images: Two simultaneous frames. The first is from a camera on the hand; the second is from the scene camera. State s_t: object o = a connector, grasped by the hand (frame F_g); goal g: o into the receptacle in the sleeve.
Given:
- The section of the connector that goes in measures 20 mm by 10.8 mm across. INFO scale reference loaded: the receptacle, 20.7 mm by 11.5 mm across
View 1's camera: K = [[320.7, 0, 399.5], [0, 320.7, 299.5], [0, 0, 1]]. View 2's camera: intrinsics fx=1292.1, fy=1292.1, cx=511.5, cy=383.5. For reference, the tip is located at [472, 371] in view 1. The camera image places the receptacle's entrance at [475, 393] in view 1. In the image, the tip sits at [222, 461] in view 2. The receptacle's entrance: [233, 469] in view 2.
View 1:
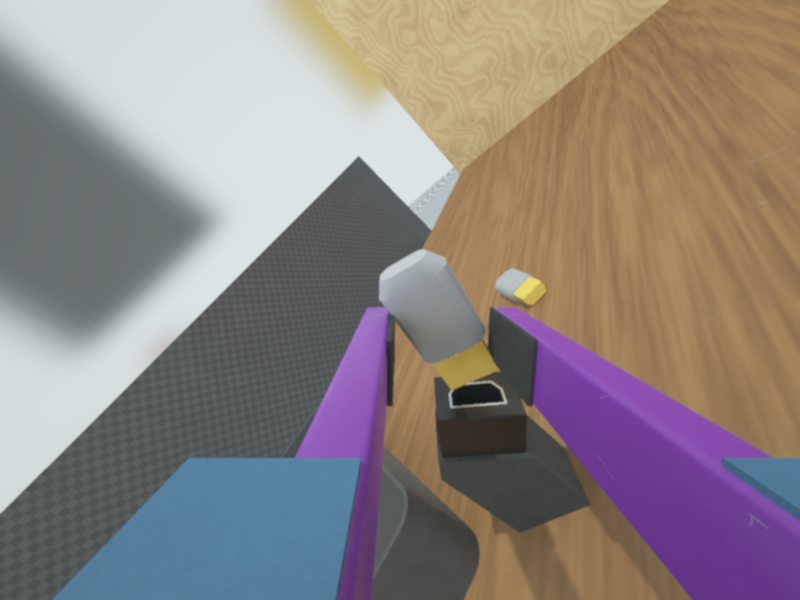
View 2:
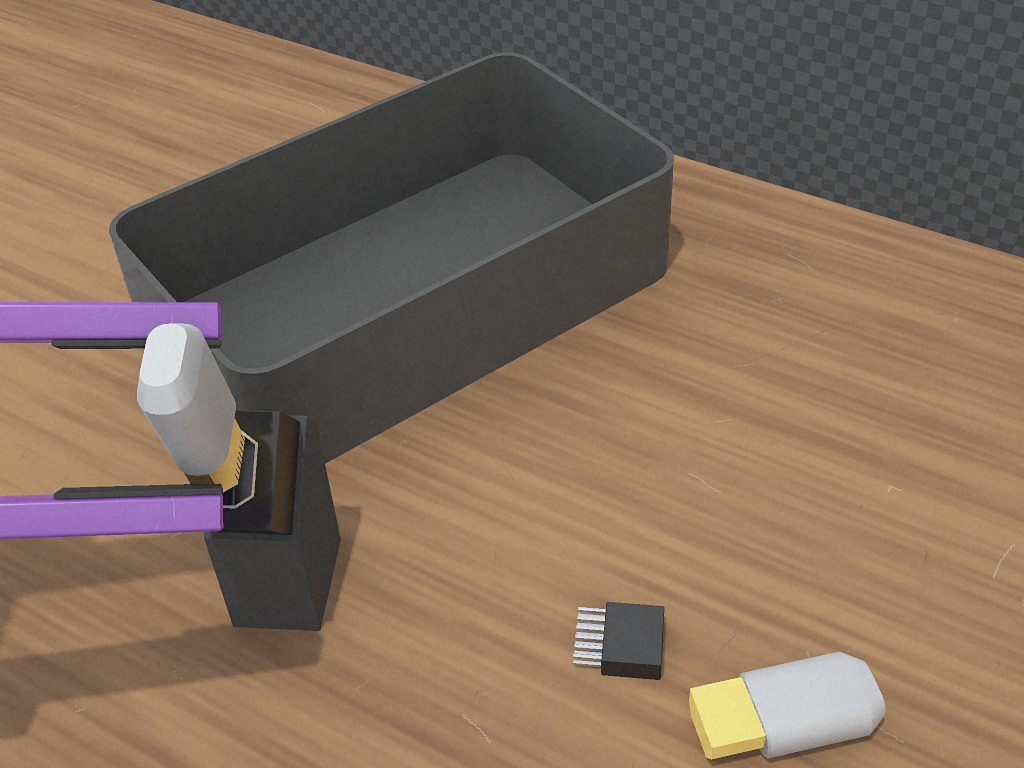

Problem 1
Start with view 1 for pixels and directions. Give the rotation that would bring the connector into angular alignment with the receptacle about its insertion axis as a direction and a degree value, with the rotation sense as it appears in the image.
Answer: clockwise 2 deg
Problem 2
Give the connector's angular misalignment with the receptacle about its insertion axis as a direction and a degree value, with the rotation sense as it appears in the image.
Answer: anticlockwise 2 deg
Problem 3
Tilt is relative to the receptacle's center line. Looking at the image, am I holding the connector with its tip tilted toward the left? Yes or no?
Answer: No
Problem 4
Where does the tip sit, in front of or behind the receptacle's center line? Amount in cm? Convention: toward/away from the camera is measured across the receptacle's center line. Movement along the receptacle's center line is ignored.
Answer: 0.0 cm
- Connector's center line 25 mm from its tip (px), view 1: [442, 326]
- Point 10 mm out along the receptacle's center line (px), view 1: [474, 375]
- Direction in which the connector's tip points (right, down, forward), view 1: [0.52, 0.75, 0.41]
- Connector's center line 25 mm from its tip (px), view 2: [196, 415]
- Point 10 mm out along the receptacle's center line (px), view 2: [222, 465]
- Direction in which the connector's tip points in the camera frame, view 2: [0.07, 0.53, 0.85]
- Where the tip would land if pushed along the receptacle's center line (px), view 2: [235, 466]
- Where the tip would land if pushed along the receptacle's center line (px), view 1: [473, 393]
